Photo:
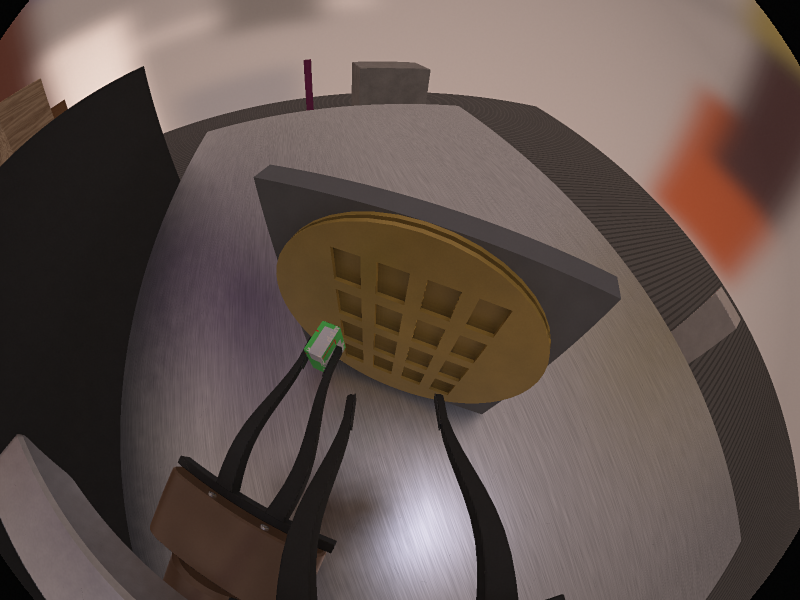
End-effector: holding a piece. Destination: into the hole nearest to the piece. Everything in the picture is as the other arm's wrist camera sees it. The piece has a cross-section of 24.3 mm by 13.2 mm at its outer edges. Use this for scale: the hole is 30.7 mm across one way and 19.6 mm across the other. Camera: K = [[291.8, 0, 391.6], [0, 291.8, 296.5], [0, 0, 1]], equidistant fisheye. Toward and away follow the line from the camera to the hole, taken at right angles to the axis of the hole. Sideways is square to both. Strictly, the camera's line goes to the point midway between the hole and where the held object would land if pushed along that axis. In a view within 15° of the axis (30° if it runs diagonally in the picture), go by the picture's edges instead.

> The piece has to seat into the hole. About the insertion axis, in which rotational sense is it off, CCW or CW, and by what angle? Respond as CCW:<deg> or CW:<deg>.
CCW:6
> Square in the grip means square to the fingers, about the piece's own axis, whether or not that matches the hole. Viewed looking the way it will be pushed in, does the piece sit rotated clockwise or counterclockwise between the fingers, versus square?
counterclockwise
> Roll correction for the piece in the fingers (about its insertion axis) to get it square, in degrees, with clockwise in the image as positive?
6°
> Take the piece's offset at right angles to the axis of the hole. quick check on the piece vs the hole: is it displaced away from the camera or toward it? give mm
toward the camera, 4.1 mm
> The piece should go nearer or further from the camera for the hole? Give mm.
Further, 4.1 mm.
